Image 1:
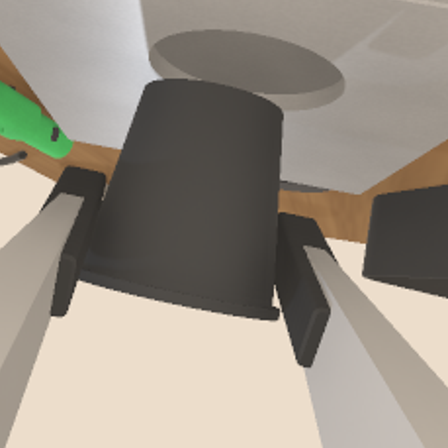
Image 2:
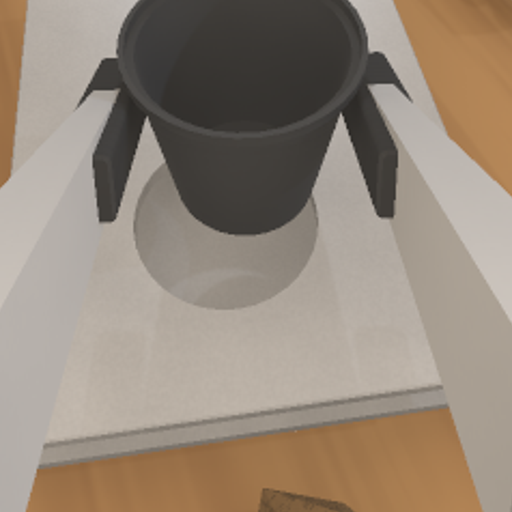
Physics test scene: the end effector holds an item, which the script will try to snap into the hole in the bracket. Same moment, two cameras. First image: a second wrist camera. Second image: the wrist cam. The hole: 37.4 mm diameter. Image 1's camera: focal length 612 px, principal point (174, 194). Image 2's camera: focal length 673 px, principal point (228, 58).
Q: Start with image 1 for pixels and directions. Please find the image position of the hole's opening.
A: (244, 76)
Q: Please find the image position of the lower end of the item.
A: (213, 103)
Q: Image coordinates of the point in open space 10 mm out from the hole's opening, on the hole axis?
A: (235, 126)
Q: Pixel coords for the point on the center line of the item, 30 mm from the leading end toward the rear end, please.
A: (182, 251)
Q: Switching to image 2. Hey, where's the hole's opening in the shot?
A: (225, 217)
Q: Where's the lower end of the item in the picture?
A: (244, 173)
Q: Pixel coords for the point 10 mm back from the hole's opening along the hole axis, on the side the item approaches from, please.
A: (223, 193)
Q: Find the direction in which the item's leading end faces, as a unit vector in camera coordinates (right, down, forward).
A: [0.03, 0.70, 0.72]
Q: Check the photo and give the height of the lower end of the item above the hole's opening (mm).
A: 4.0 mm
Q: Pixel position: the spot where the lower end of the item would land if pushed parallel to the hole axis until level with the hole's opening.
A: (245, 183)
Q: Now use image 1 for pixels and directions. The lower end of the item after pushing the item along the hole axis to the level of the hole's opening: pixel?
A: (216, 84)
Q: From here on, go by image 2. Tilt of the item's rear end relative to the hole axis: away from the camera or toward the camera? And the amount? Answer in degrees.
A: away, 4 deg
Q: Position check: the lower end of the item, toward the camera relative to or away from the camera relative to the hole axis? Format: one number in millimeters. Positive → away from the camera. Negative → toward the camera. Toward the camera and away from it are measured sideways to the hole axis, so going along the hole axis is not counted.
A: 7.5
